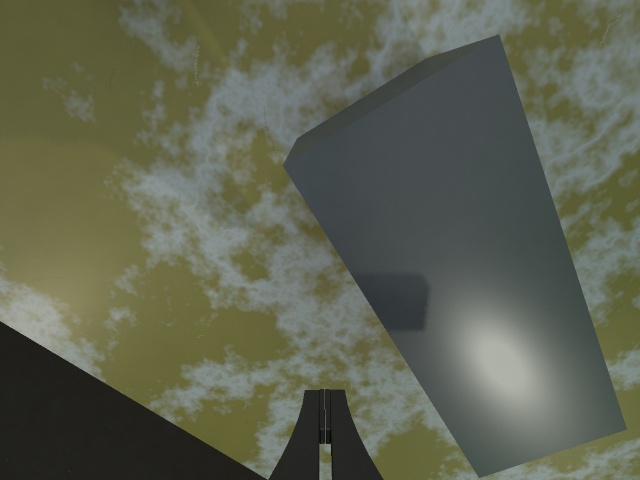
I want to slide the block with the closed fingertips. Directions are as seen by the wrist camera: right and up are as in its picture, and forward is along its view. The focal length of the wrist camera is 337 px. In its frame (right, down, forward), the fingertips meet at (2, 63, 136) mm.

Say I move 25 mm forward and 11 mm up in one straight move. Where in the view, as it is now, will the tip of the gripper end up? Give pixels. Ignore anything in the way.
(324, 348)

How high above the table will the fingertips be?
30 mm

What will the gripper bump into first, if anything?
Nothing

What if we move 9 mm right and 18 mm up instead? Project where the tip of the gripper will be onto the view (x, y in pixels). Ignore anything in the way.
(346, 351)

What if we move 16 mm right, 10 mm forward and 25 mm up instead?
(361, 328)

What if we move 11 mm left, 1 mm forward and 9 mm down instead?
(298, 417)
